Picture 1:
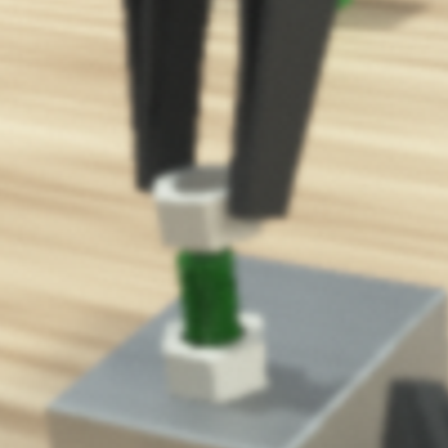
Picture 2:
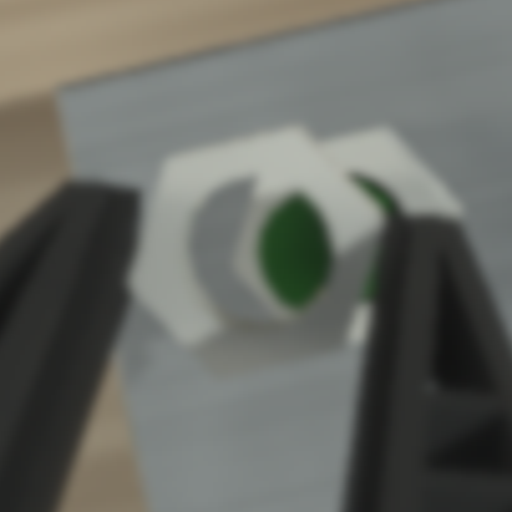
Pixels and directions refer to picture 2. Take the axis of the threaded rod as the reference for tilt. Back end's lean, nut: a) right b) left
a
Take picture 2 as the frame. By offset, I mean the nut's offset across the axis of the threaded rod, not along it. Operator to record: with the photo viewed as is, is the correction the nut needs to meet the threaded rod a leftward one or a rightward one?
Rightward
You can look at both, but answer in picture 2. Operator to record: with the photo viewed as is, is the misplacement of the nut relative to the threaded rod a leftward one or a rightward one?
Leftward
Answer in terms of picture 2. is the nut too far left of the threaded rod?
yes
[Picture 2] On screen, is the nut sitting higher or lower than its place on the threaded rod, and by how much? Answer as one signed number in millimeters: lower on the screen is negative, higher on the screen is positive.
+1 mm
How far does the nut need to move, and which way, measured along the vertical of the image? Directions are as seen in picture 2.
1 mm toward the bottom
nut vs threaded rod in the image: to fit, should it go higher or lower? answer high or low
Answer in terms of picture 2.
low
